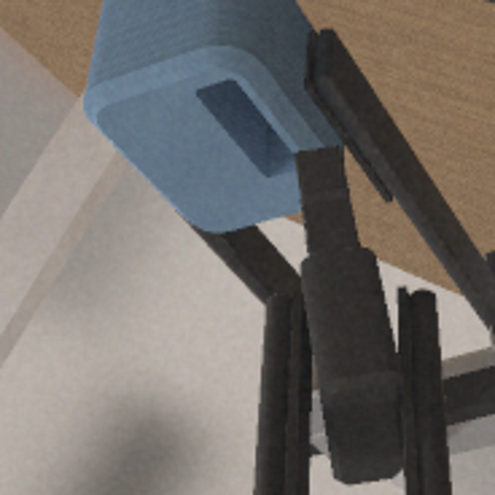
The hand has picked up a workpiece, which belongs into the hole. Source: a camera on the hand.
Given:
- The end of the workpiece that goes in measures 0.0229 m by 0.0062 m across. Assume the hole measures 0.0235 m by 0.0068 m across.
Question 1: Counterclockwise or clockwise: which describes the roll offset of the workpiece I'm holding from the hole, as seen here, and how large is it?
Clockwise, 21°.
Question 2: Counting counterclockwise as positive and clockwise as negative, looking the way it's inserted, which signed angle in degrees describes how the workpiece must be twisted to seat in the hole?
21°
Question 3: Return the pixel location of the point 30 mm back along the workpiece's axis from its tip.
(356, 382)
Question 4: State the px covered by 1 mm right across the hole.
6.5
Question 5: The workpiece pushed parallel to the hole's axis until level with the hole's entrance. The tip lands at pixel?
(320, 115)
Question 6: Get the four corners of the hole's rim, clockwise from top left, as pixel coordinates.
(192, 91), (233, 77), (304, 167), (266, 178)
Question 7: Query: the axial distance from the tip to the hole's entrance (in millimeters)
15.4 mm
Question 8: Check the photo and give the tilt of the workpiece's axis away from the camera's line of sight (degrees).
49°
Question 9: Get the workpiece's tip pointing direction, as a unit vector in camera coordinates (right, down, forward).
[-0.17, -0.66, 0.73]
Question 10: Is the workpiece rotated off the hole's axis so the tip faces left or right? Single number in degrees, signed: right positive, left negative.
-7
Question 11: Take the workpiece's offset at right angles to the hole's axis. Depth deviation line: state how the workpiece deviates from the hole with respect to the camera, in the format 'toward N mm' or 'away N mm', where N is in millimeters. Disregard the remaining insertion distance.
toward 3.9 mm
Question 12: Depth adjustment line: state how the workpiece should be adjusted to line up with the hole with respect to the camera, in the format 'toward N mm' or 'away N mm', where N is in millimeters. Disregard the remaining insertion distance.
away 3.9 mm
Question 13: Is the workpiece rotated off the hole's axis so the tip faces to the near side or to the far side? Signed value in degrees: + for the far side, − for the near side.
+6
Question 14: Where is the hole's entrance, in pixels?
(250, 131)
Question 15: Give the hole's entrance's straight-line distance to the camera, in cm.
15.4 cm
